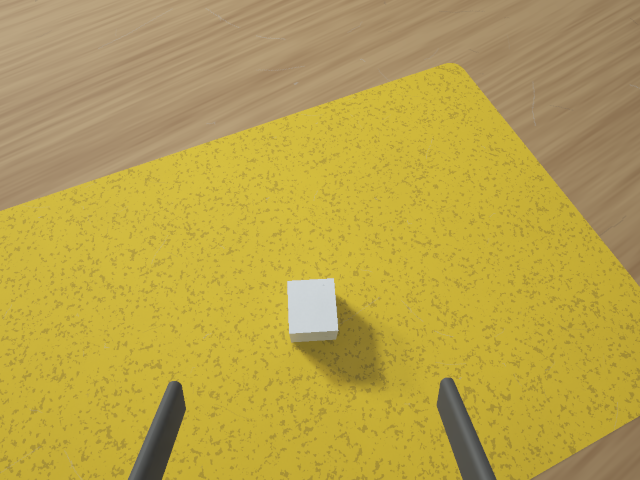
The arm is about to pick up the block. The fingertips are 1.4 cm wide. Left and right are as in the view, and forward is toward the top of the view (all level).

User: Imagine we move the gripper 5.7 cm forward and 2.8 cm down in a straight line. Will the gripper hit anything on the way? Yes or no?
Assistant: No
